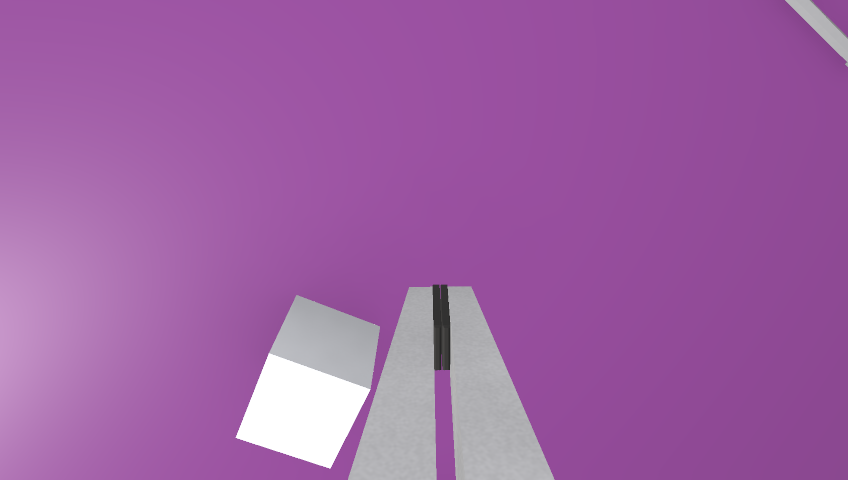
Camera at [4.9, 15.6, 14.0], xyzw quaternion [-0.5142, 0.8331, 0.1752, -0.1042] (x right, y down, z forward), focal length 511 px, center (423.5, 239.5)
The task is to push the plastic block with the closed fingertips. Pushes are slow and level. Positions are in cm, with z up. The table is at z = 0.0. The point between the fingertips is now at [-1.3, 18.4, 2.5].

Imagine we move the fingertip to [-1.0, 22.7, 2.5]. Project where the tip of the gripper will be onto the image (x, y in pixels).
[292, 357]

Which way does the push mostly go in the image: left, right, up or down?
left

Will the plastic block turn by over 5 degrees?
Yes

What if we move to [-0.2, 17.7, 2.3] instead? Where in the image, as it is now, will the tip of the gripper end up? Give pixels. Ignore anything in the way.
[443, 257]

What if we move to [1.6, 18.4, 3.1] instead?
[385, 220]
